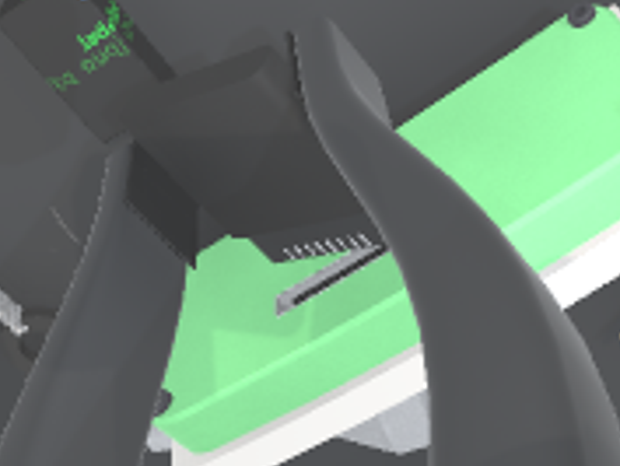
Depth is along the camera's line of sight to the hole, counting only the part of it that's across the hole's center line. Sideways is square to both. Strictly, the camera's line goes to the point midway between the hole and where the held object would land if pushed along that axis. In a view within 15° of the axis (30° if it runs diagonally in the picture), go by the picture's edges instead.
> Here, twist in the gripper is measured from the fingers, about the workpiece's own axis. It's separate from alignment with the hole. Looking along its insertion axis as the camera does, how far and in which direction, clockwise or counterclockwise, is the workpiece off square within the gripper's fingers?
It's 28° clockwise off square in the fingers.
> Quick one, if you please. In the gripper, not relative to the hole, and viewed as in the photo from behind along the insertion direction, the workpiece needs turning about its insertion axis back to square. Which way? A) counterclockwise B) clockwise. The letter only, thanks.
A
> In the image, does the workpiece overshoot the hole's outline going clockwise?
Yes.
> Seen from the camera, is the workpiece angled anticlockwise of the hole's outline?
No
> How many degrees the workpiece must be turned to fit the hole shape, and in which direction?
28° counterclockwise
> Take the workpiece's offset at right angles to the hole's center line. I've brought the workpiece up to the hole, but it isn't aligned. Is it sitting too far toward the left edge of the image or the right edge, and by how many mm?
The right edge, 3 mm
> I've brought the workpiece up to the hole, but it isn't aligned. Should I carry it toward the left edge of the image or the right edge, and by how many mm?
The left edge, 3 mm
